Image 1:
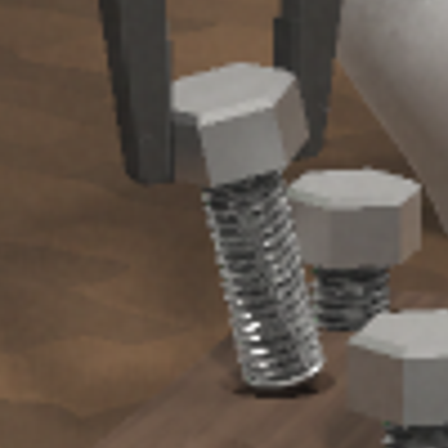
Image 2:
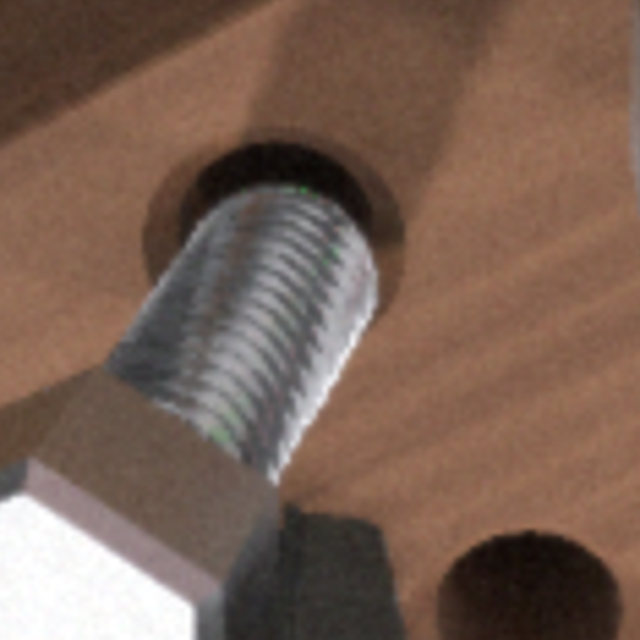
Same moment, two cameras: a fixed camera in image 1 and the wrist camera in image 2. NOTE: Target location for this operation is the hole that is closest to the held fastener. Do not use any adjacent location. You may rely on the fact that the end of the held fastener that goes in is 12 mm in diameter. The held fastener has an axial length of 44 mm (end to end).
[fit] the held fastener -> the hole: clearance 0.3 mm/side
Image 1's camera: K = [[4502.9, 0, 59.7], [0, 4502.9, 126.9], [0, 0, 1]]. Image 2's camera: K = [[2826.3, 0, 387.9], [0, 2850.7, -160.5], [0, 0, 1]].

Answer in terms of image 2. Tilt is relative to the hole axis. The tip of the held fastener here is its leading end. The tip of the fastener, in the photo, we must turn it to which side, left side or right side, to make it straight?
left
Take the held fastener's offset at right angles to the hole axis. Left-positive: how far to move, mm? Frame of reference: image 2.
1.0 mm
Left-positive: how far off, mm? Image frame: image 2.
-1.0 mm
